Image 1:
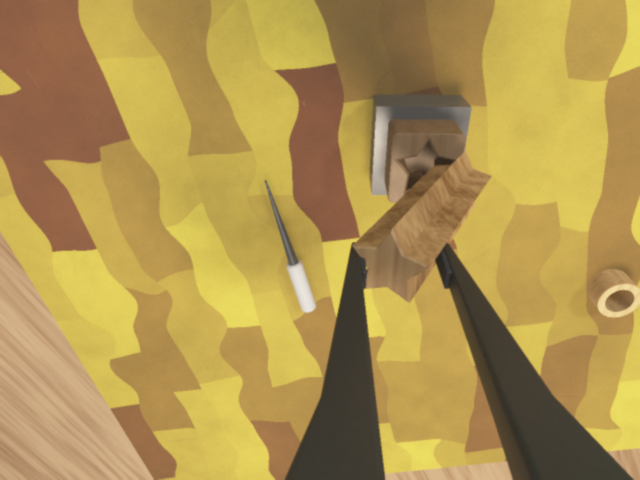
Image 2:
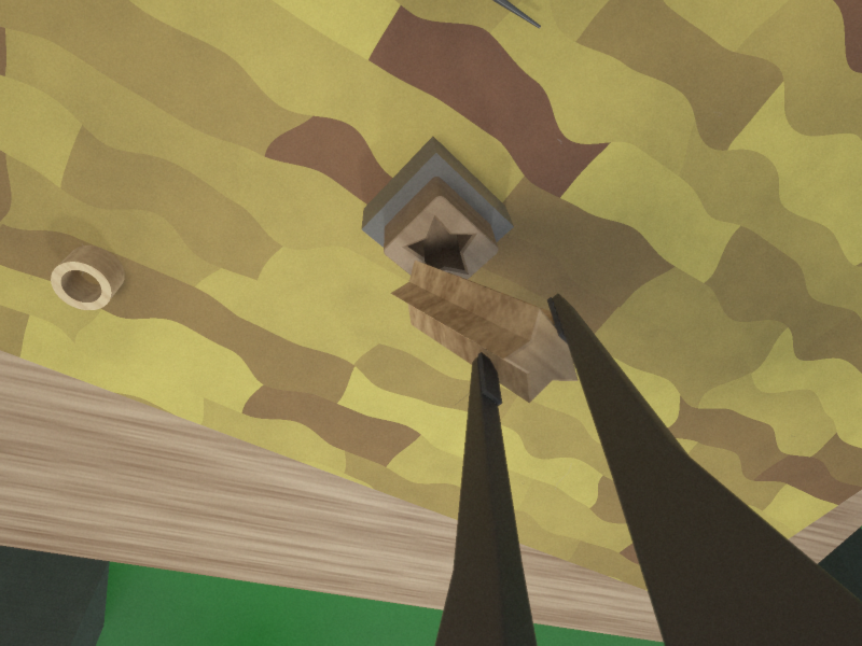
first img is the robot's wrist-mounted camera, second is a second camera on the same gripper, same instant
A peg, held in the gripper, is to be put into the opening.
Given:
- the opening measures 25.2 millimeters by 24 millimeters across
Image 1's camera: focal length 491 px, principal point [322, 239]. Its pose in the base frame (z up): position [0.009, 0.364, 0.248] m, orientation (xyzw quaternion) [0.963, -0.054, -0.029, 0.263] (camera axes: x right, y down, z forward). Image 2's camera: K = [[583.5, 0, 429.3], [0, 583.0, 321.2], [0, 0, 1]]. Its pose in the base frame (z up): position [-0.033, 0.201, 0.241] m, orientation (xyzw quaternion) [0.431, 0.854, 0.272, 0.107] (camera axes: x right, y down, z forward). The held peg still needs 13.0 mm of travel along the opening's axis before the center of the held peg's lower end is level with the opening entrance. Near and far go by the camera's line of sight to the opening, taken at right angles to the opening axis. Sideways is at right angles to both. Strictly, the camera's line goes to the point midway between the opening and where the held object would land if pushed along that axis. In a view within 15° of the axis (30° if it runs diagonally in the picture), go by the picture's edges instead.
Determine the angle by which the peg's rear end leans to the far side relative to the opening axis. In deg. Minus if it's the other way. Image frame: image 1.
-16
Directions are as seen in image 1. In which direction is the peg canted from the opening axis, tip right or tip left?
Right
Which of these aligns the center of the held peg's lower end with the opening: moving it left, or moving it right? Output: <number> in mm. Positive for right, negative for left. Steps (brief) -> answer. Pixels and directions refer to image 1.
Tip at [461, 179], opening at [425, 169]
Gap along the axis ≈ 13.0 mm
Pushed straight in, it lands at [455, 167]
Its miss has a component of 27.7 px right
Scale that way ≈ 2.33 px/mm
Offset = 27.7 / 2.33 = 11.9 mm
Answer: -11.9
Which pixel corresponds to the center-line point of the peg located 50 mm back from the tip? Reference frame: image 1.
[423, 225]
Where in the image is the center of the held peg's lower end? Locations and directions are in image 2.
[422, 292]
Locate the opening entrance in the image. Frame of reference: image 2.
[441, 251]
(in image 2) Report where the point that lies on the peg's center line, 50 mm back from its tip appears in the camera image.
[486, 324]
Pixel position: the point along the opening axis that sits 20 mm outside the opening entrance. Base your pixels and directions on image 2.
[445, 277]
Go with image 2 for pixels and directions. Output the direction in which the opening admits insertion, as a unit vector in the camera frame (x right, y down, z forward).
[-0.05, -0.56, 0.83]
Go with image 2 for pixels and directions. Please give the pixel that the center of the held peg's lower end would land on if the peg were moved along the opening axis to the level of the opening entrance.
[420, 275]
